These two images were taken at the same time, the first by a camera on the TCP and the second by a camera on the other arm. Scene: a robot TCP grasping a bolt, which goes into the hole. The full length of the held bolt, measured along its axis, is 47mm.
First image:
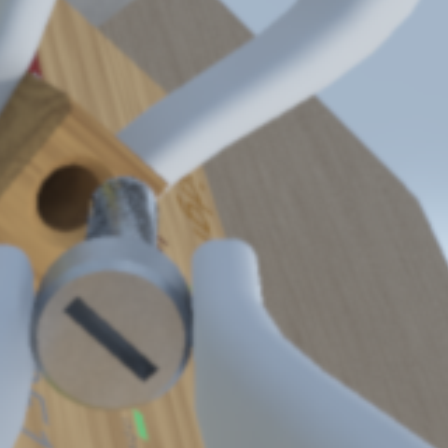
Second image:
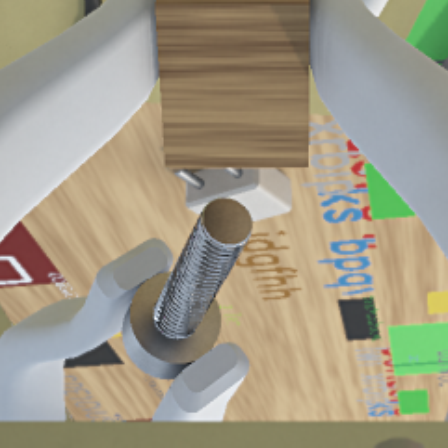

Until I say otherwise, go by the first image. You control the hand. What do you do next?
Swing the bolt's back end 26° right, pivoting on its leading end. Move the bolt 0.8 mm left and 4.0 mm down in the image. Then push it straight in.
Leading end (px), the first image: (124, 208)
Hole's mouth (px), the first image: (73, 202)
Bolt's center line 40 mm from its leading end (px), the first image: (113, 314)
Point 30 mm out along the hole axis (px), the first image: (157, 263)
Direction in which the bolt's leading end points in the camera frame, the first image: [-0.01, -0.28, 0.96]
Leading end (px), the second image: (227, 221)
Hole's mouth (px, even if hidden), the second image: (238, 130)
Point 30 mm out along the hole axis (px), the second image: (242, 262)
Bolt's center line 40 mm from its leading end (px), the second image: (174, 319)
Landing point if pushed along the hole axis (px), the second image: (225, 142)
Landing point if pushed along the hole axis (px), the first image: (78, 176)
